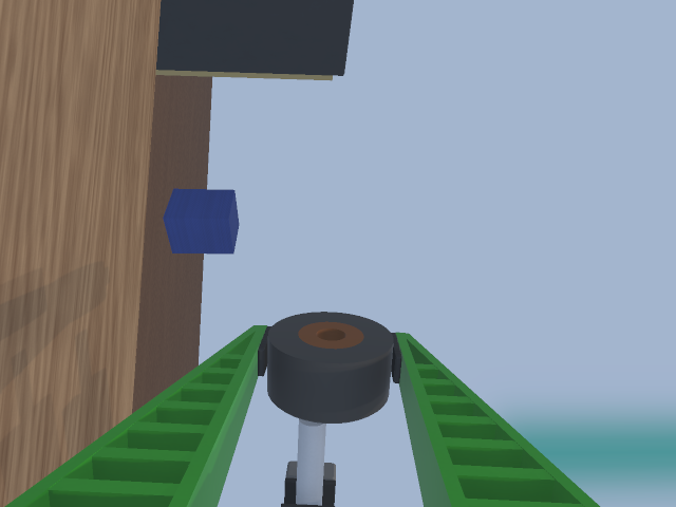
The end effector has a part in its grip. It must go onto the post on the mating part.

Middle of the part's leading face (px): (328, 389)
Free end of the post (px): (312, 418)
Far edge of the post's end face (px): (313, 410)
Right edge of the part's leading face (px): (388, 392)
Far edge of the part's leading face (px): (328, 361)
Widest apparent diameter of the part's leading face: 122 px
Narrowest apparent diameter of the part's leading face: 63 px
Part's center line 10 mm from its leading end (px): (329, 360)
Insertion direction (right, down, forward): [-0.05, 0.97, 0.24]
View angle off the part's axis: 60 degrees
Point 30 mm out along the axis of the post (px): (316, 329)
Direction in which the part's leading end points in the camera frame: [-0.05, 0.97, 0.24]
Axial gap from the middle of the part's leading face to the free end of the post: 10 mm
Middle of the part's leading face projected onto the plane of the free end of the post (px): (326, 418)
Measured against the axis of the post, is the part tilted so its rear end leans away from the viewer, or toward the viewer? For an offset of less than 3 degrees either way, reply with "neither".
neither
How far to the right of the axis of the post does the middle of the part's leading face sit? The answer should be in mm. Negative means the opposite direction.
4
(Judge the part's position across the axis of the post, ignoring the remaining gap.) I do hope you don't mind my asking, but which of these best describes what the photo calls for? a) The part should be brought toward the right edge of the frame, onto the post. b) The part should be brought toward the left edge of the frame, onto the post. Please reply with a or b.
b
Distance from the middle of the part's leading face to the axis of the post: 4 mm
